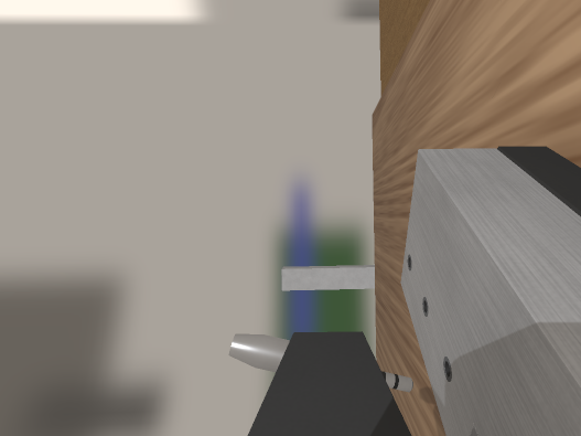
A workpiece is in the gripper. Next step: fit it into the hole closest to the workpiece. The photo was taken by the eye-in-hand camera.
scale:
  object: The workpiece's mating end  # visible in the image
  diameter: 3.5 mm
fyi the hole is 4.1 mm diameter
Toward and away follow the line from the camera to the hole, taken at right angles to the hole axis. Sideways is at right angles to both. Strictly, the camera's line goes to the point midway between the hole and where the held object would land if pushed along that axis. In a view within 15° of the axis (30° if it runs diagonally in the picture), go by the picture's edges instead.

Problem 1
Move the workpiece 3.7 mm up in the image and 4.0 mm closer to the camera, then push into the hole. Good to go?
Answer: Not yet. That move goes the wrong way. Tilt the workpiece's rear end 13 degrees down in the image and 11 degrees farther from the camera, pivoting on its tip. Move the workpiece 3.7 mm up in the image and 4.0 mm farther from the camera. Then slide it straight in.

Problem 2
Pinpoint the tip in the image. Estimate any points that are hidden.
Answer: (411, 385)

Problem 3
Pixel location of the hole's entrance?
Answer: (447, 369)

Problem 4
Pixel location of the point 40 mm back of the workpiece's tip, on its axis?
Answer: (261, 351)

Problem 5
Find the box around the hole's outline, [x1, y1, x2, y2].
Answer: [445, 361, 450, 377]

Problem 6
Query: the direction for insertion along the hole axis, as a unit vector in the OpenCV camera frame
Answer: [1.00, -0.01, 0.03]

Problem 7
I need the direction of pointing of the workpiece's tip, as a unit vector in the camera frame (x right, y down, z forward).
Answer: [0.96, 0.26, 0.10]

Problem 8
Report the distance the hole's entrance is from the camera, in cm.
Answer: 11.3 cm

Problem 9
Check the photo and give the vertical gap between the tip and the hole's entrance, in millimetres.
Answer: 11.5 mm

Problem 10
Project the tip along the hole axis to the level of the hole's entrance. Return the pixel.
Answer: (454, 383)

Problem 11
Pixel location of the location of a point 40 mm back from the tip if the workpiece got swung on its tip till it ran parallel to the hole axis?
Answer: (257, 390)
